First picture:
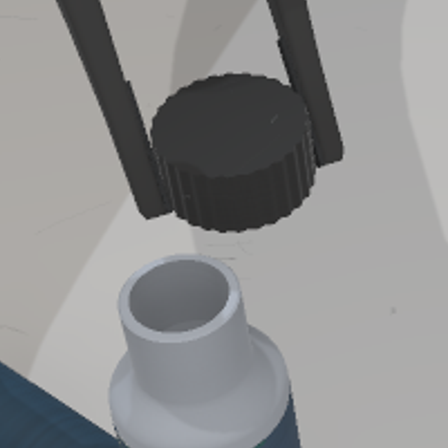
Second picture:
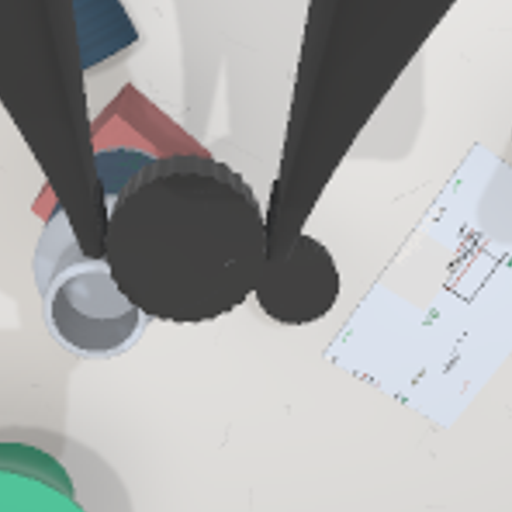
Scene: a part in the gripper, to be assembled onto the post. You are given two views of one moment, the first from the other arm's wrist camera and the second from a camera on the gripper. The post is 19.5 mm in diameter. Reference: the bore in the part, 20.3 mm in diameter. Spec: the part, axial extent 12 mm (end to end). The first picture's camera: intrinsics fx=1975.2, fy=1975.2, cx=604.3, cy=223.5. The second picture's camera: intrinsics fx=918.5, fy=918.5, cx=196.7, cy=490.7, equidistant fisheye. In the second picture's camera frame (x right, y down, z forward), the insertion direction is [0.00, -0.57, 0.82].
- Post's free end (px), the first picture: (179,295)
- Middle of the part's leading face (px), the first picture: (238,178)
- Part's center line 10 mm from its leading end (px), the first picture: (231,134)
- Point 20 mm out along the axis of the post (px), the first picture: (159,206)
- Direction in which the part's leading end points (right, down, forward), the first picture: [-0.01, 0.71, 0.70]
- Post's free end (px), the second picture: (95,312)
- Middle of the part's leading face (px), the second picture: (186,226)
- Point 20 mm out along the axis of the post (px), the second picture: (83,361)
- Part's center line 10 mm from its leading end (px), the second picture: (186,245)
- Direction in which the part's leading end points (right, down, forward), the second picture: [-0.01, -0.57, 0.82]
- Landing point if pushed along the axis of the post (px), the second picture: (186,219)
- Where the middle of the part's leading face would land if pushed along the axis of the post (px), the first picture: (241,194)
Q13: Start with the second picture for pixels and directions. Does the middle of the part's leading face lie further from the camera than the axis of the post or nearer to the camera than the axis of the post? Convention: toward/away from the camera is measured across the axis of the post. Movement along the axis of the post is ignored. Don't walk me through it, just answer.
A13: Nearer
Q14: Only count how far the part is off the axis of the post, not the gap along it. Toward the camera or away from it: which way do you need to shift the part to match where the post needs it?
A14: Away
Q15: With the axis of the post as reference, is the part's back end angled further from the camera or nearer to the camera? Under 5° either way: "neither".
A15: neither
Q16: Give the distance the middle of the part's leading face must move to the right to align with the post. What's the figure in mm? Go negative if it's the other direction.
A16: -13.6
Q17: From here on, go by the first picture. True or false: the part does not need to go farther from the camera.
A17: True
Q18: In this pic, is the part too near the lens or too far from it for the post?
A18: Too far
